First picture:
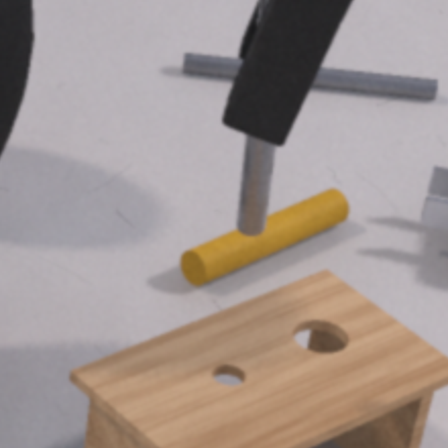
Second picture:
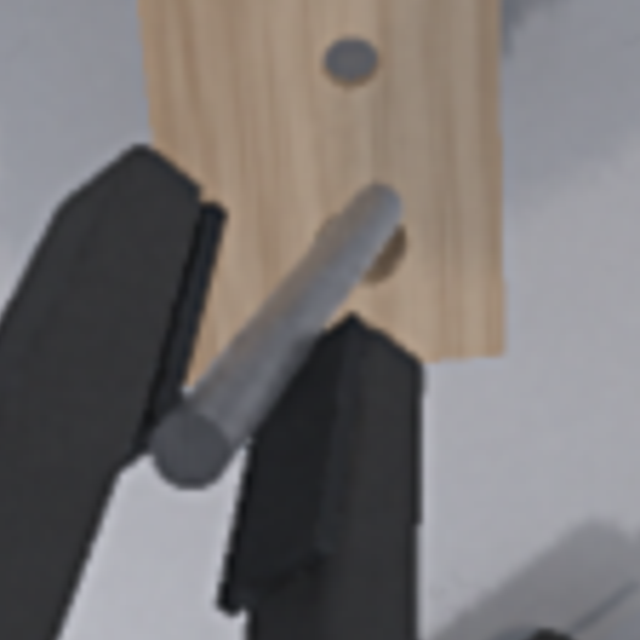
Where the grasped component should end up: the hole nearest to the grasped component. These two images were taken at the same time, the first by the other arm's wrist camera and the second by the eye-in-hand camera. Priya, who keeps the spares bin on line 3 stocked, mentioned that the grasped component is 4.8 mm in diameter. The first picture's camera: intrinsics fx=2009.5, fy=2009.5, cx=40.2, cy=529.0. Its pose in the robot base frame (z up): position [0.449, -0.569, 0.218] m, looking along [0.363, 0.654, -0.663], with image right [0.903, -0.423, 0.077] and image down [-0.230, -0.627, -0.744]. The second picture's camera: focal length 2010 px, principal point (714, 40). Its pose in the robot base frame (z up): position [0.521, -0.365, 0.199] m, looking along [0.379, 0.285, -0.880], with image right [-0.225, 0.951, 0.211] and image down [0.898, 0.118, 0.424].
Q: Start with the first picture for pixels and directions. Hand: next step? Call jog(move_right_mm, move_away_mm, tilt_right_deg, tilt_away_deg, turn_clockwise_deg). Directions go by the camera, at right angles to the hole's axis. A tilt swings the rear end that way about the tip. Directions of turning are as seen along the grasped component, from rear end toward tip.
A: jog(0.7, -0.3, 2, 21, 0)
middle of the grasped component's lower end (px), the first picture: (251, 224)
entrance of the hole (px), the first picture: (228, 375)
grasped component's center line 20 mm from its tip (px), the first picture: (260, 145)
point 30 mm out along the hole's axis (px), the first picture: (255, 226)
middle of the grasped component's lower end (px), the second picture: (376, 209)
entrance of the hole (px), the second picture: (351, 63)
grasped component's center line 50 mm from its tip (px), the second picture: (233, 394)
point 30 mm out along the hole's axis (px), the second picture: (368, 212)
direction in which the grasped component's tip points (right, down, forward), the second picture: [0.02, -0.15, 0.99]
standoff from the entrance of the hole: 30.1 mm
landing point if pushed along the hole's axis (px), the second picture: (357, 60)
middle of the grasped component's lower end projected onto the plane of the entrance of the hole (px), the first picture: (225, 373)

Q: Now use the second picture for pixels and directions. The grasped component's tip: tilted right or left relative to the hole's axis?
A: right

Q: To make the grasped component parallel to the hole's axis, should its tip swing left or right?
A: left

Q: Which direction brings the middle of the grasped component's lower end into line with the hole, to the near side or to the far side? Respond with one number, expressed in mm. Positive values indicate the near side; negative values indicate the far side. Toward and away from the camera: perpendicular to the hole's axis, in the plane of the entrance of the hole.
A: -0.2
